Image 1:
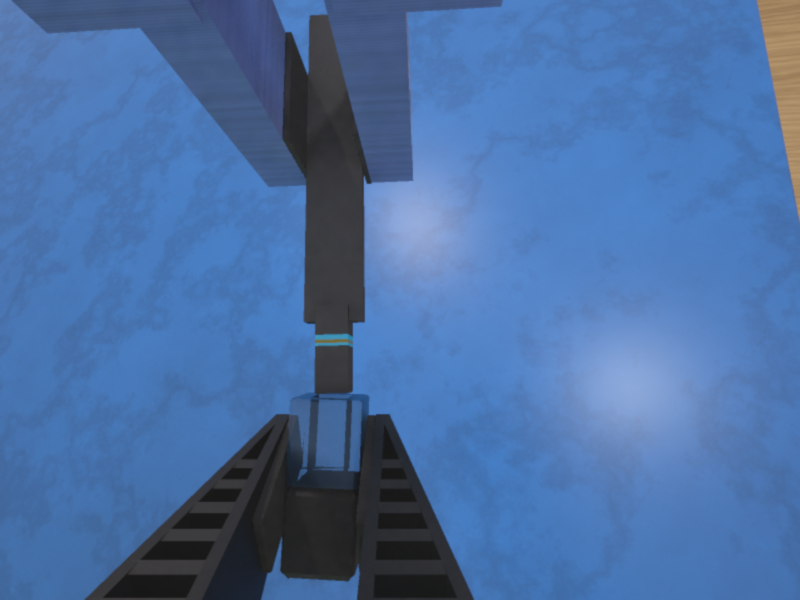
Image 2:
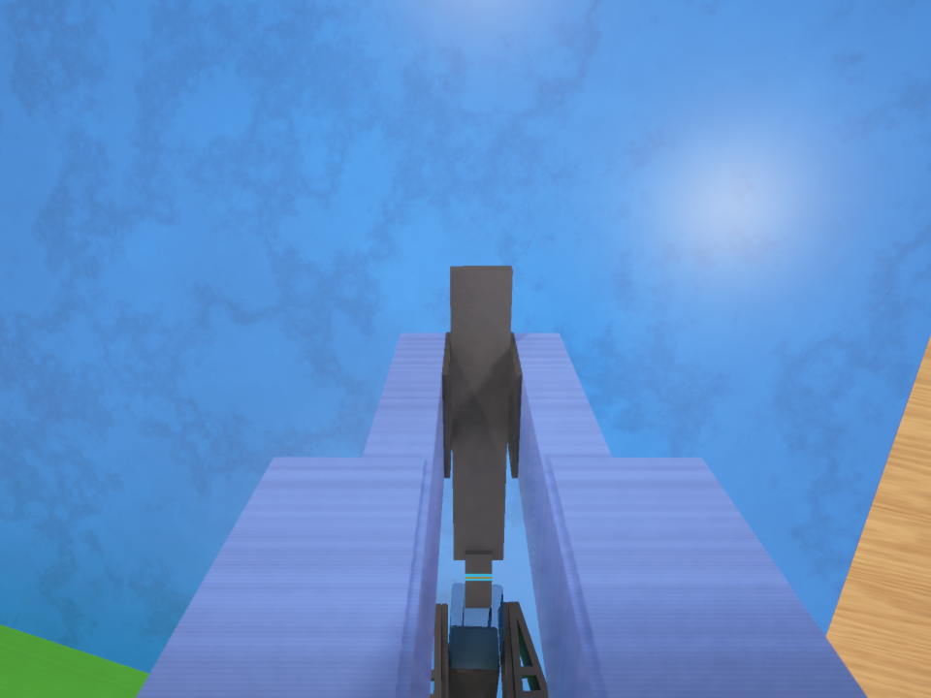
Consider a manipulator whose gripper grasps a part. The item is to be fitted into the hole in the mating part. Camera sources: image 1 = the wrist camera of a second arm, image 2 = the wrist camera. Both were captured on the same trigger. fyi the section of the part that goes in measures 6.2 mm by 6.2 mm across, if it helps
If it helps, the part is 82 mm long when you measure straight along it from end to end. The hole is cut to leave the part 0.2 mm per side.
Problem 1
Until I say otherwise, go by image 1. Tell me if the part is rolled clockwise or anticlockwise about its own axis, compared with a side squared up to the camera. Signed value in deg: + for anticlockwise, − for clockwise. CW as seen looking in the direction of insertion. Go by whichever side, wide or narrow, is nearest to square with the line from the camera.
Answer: -11
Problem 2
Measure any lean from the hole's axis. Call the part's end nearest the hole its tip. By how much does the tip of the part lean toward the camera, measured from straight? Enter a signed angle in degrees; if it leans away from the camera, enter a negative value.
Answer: 4°
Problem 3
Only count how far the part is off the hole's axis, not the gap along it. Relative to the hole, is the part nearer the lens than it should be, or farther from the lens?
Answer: Farther
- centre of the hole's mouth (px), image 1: (332, 396)
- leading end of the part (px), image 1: (334, 393)
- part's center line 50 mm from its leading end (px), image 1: (335, 151)
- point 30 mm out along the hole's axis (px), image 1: (339, 240)
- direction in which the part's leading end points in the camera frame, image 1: [0.02, 0.98, -0.18]
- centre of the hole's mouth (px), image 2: (477, 604)
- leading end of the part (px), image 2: (478, 598)
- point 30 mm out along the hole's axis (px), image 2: (486, 508)
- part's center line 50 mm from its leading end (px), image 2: (479, 418)
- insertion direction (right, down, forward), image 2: [-0.05, 0.90, 0.44]
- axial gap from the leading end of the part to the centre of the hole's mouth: 0.5 mm
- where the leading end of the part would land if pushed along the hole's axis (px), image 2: (477, 599)
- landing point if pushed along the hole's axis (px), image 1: (334, 395)
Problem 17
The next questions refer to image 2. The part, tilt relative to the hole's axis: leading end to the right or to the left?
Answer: right
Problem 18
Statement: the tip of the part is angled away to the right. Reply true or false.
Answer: true
